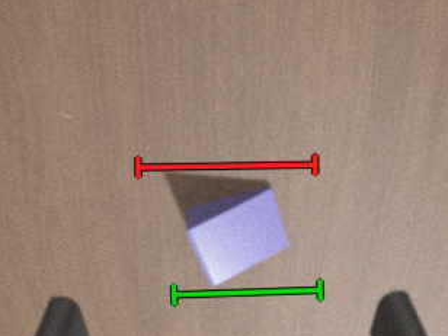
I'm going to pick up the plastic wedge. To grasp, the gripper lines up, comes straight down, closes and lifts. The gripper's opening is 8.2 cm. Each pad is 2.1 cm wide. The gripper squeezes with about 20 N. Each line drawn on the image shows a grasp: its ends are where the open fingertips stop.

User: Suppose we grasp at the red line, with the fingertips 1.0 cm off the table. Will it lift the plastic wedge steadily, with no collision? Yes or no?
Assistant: No
